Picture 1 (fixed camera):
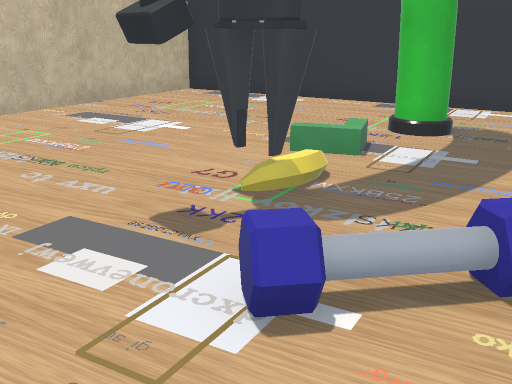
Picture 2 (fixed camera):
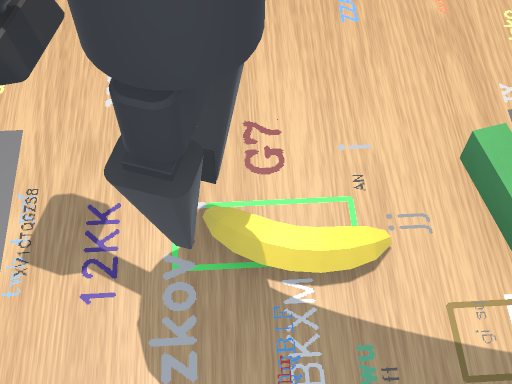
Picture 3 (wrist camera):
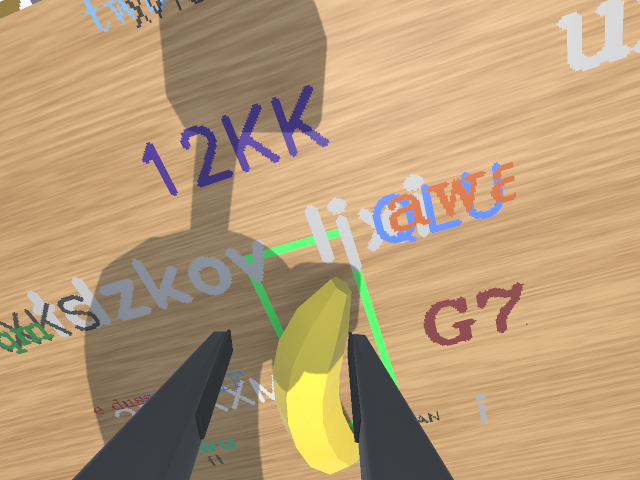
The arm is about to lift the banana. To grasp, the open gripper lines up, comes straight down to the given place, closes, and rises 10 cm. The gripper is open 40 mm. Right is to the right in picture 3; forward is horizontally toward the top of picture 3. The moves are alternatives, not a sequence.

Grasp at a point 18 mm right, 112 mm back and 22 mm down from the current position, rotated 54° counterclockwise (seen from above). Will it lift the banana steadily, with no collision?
No

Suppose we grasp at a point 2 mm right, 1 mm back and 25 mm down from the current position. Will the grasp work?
No

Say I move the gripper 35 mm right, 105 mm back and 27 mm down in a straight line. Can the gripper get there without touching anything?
No.

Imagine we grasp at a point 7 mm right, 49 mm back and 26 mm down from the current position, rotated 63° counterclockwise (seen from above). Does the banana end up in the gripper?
No

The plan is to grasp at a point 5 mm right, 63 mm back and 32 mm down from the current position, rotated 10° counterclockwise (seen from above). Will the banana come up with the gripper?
Yes.
